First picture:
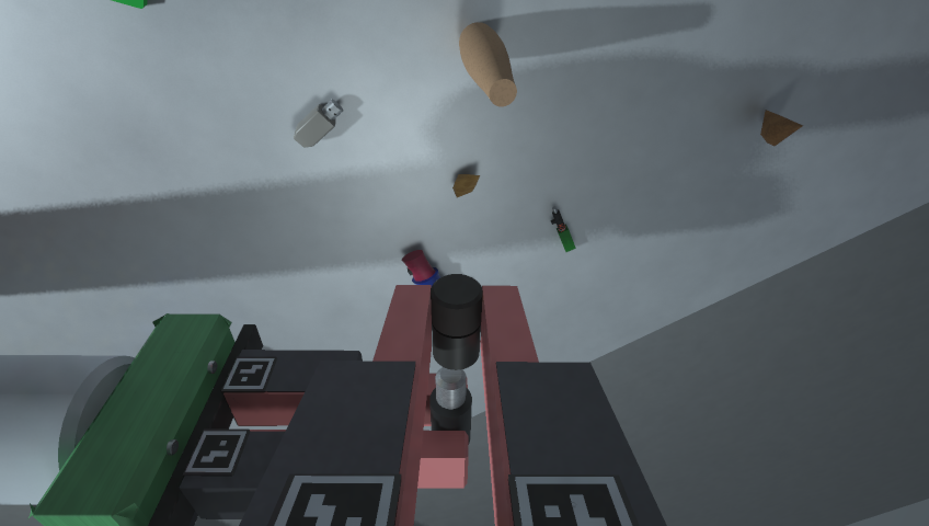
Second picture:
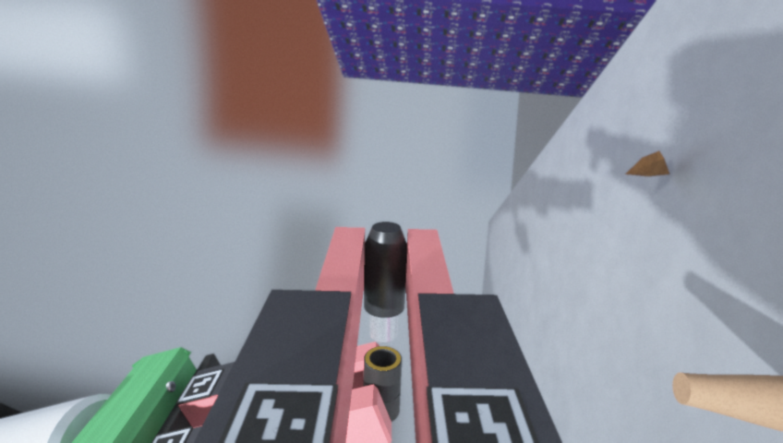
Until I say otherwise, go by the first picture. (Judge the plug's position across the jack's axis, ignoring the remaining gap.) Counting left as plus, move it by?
-1.7 mm
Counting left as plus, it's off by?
1.7 mm
